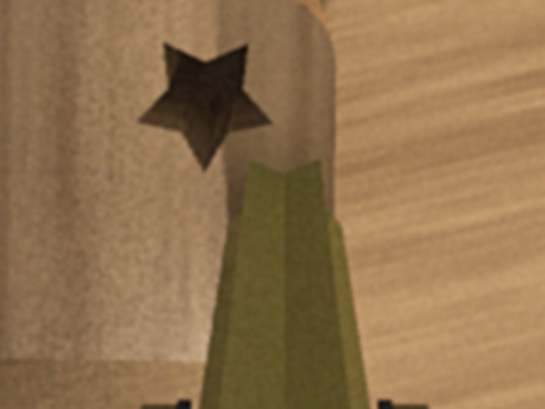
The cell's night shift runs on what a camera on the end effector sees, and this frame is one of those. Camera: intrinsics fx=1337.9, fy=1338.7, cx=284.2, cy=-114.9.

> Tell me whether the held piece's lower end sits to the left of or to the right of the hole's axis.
Right
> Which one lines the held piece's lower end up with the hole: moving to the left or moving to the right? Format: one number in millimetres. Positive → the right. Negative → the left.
-12.2
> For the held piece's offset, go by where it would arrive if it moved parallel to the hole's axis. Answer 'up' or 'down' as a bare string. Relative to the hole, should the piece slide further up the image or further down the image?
up
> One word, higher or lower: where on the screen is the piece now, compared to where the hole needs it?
lower
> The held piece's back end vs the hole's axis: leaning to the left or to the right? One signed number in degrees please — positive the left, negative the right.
0
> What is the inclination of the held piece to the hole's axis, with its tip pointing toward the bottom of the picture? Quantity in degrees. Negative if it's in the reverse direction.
1
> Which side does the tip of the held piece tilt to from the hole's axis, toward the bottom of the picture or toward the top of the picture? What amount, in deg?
1 degree down
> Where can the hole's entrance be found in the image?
(205, 101)
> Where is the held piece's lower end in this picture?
(284, 206)
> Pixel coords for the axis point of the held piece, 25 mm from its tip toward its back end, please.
(284, 254)
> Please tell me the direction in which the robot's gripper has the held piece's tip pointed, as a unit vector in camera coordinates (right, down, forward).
[0.00, -0.02, 1.00]
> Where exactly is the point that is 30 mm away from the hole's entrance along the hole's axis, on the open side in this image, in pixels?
(193, 145)
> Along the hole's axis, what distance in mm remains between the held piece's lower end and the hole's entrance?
Can't tell exactly when looking along the axis: roughly 0 to 13 mm. A side view would help.
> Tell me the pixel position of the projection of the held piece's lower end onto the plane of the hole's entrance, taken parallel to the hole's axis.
(284, 206)
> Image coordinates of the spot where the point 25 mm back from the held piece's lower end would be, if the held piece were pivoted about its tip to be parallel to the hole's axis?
(286, 257)
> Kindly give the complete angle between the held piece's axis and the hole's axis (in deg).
1
